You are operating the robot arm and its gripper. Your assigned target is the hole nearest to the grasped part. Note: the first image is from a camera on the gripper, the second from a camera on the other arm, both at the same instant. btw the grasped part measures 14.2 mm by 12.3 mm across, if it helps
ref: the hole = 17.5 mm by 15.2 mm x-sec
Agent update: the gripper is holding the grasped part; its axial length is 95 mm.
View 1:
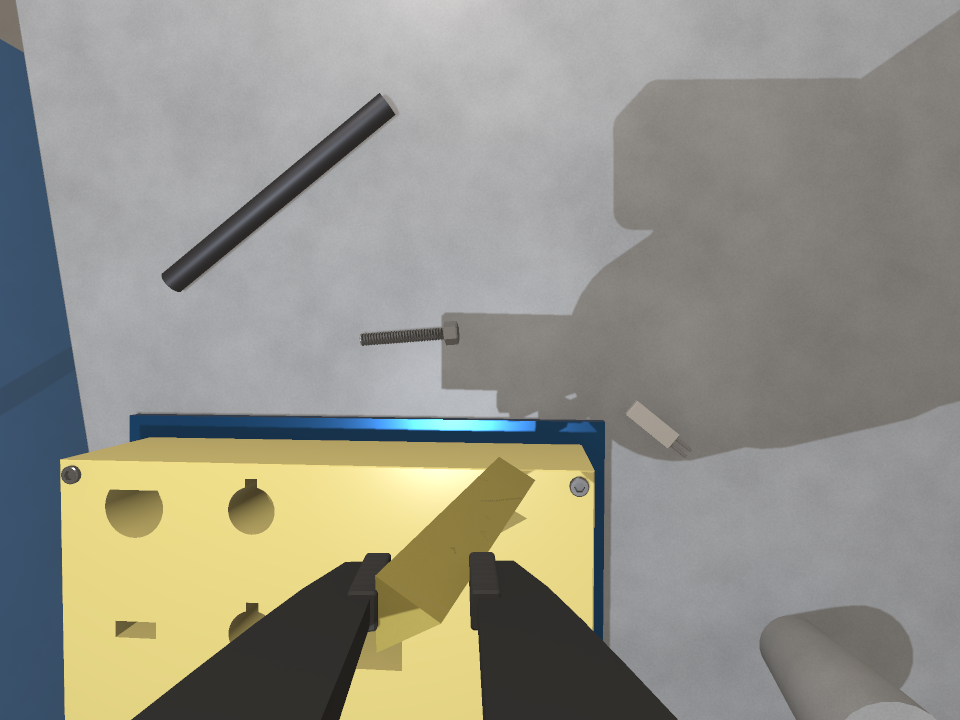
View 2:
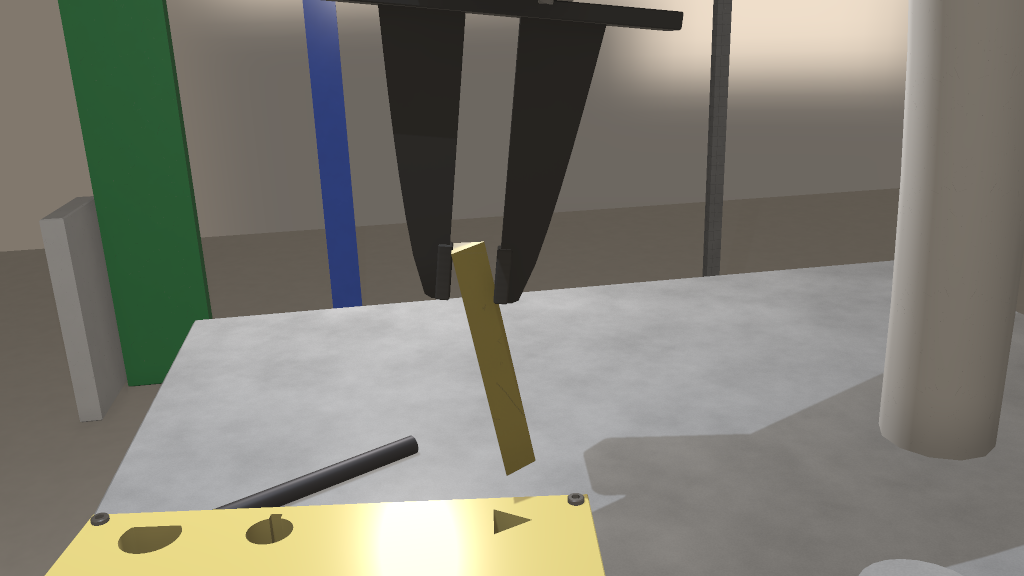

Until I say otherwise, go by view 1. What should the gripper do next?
Tilt the grasped part's back end 10.4° right and 2.0° up in the image, pivoting on its tip. Move the grasped part 4.8 mm left and 17.7 mm down in the image. Then guide it straight in.
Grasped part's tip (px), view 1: (511, 478)
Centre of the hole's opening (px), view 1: (498, 517)
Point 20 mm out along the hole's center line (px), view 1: (495, 536)
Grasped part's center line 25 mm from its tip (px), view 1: (492, 500)
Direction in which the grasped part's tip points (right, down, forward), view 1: [0.26, -0.06, 0.96]
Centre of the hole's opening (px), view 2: (506, 520)
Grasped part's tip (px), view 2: (516, 464)
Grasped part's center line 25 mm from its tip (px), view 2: (502, 411)
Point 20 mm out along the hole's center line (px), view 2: (504, 475)
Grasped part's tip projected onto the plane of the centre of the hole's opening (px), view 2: (517, 496)
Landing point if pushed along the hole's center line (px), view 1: (512, 469)
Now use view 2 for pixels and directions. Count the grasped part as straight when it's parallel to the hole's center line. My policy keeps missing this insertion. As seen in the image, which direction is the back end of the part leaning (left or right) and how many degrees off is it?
Left, 10.4 degrees
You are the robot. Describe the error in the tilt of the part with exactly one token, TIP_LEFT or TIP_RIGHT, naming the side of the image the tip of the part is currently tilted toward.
TIP_RIGHT
